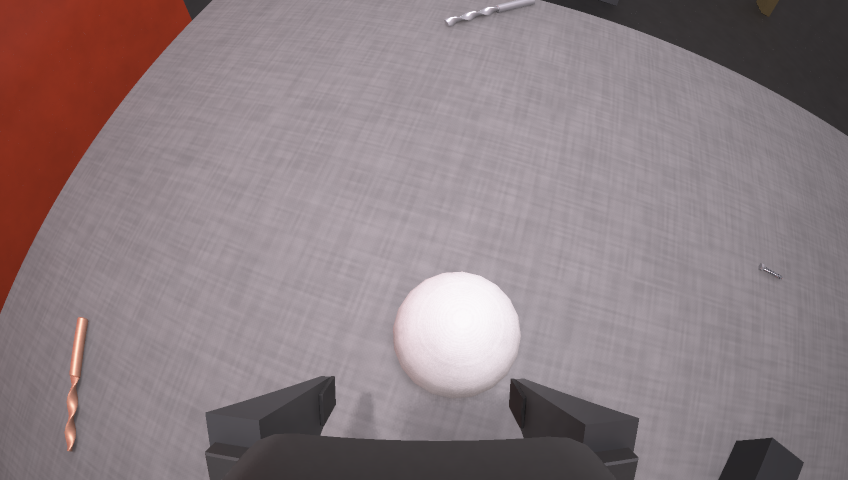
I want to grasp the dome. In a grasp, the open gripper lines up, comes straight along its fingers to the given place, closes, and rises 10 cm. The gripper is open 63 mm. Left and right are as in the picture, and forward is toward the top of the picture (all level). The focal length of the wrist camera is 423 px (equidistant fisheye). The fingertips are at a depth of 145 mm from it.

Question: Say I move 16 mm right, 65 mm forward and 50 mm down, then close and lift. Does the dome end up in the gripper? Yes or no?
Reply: No

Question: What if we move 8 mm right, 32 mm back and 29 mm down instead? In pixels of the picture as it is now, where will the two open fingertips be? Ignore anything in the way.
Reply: (366, 471) and (517, 470)

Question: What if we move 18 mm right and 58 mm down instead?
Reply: (395, 401) and (522, 400)

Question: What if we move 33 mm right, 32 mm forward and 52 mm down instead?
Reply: (424, 337) and (548, 336)

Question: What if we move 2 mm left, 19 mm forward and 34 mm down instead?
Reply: (348, 355) and (489, 357)

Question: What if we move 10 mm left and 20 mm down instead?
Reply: (320, 393) and (474, 397)

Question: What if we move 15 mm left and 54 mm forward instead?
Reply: (307, 253) and (463, 256)

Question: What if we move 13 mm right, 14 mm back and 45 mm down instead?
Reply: (381, 430) and (518, 429)
